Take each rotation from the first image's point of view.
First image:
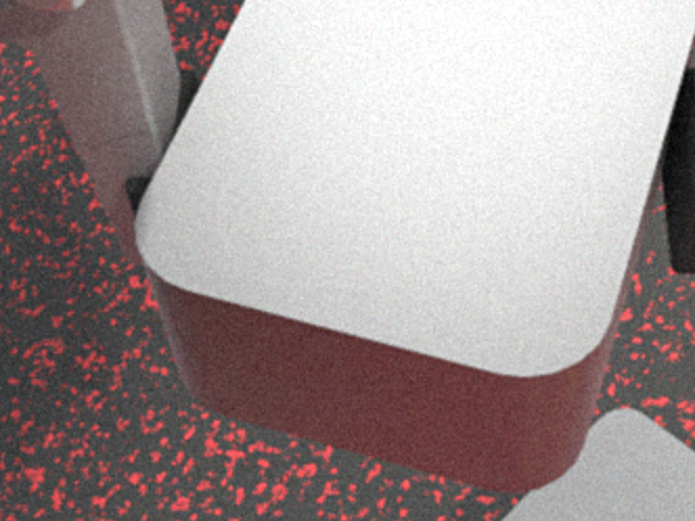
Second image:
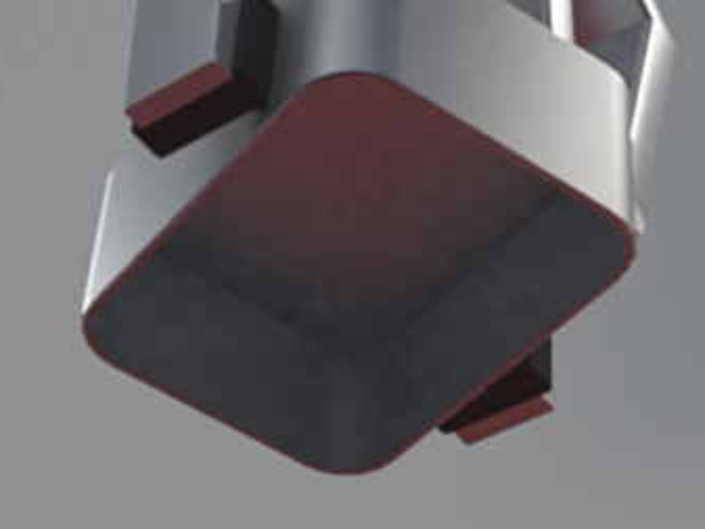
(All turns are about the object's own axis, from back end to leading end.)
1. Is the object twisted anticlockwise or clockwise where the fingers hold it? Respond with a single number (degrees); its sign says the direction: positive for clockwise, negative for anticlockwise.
+17
